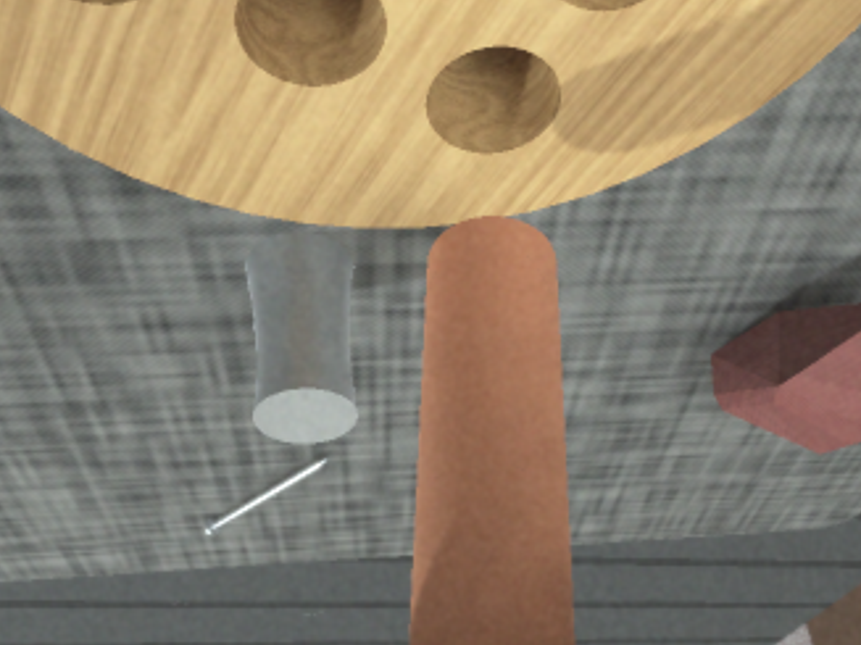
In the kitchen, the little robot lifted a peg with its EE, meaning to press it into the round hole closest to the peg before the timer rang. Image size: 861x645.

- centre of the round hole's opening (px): (493, 102)
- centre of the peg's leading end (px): (492, 266)
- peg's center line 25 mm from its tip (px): (492, 422)
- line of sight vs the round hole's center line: 43°
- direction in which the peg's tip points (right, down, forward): [0.00, -0.82, 0.57]
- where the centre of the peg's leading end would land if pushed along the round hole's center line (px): (473, 137)
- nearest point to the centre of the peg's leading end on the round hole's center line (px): (514, 233)
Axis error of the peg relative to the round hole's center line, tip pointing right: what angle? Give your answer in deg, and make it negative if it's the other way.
5
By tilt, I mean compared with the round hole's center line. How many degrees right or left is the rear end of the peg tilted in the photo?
5° left.
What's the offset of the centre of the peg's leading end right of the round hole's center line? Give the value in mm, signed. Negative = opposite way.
-3
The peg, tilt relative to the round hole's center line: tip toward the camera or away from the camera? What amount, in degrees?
8° away
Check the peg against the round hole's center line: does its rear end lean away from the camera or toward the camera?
toward
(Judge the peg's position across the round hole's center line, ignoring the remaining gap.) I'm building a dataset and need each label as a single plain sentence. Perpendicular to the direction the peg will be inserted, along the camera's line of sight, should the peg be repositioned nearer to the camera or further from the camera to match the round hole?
It should be repositioned nearer to the camera.
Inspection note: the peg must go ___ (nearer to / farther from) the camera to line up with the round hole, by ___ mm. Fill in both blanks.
Nearer to, 5 mm
